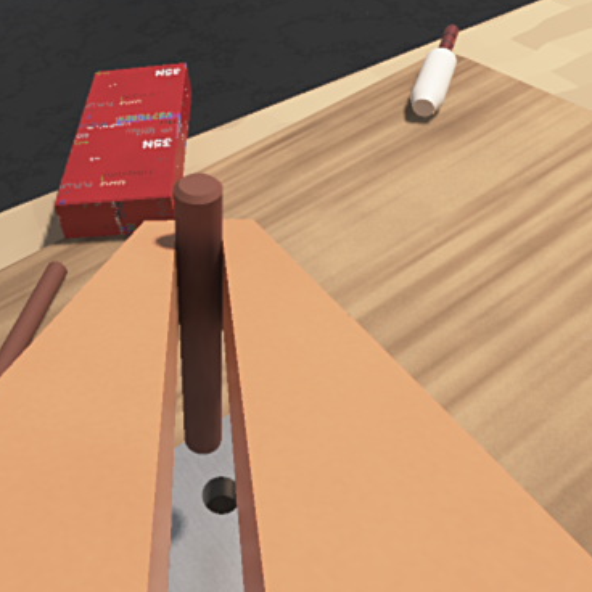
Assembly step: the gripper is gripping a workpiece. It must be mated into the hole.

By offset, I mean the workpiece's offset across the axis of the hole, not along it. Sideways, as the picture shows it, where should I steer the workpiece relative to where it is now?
Further right
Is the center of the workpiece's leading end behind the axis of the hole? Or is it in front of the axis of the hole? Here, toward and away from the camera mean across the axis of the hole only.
in front
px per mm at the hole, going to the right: 4.6
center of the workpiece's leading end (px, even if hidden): [203, 440]
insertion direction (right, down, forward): [0.08, 0.83, 0.56]
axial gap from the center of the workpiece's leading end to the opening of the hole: 23 mm
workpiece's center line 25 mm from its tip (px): [201, 356]
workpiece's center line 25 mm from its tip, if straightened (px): [195, 356]
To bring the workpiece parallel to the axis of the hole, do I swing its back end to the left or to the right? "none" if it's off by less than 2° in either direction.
left
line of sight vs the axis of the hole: 29.7°
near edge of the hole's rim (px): [223, 514]
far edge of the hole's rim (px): [219, 476]
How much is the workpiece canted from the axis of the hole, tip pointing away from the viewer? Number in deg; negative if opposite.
0.0
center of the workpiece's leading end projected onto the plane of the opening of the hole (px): [208, 502]
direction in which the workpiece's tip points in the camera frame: [0.03, 0.83, 0.56]
